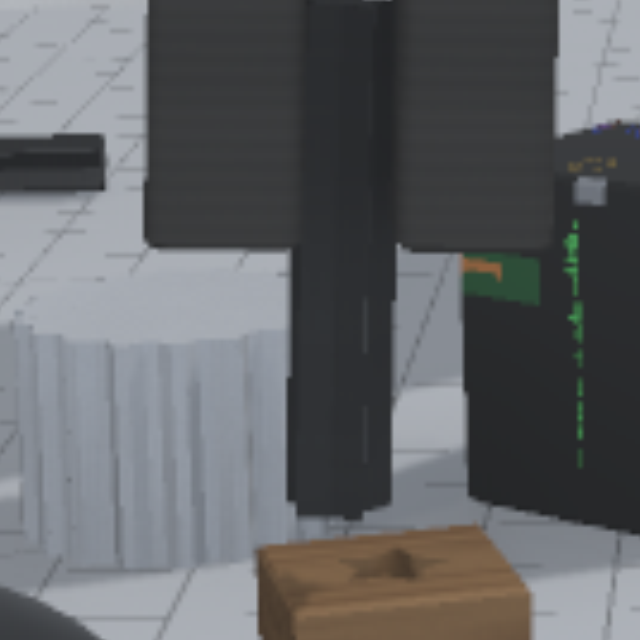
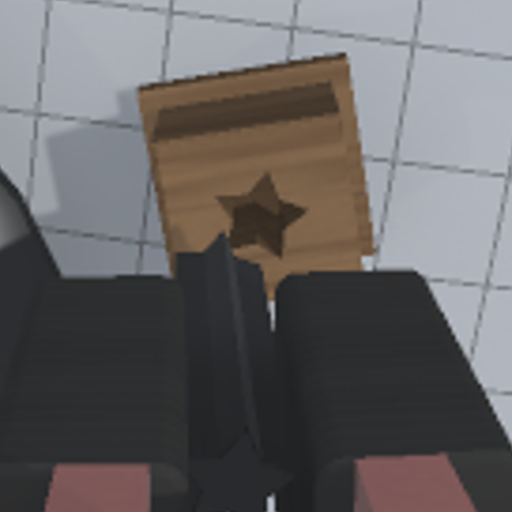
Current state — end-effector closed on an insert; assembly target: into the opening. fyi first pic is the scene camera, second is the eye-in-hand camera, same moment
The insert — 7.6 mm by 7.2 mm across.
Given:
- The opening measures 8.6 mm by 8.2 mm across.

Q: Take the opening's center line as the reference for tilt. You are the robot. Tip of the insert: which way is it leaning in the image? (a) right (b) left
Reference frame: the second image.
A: b
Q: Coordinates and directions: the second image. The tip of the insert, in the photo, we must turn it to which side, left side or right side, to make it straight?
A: right
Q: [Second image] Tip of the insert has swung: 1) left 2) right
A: 1
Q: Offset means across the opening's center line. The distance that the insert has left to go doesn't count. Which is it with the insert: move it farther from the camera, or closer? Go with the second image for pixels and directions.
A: Move it closer to the camera, 3.2 mm.
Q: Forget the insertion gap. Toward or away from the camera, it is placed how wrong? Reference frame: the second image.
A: Too far away from the camera
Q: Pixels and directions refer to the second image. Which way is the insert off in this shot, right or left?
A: It's off to the left.
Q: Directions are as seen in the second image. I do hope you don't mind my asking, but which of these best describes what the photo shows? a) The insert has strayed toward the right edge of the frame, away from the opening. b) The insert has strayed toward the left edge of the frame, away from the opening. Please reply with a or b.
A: b
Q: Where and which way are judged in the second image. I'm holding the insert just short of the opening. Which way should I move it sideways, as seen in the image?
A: Right.
